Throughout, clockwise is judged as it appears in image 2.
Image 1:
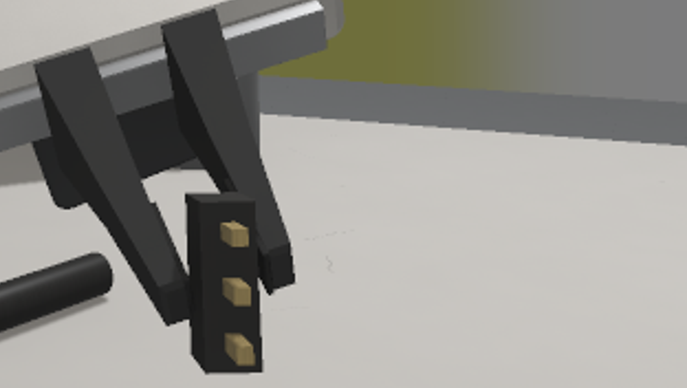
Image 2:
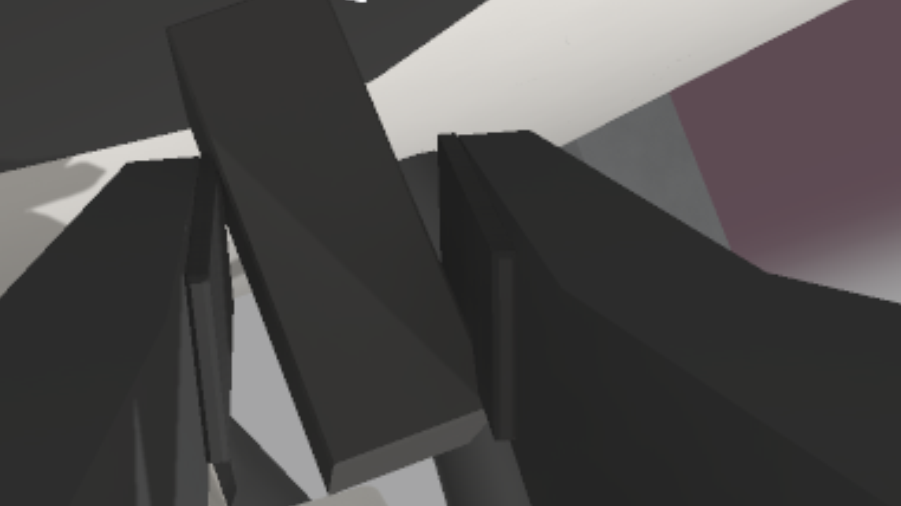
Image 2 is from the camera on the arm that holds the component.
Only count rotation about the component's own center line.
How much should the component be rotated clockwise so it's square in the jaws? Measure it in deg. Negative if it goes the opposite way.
16
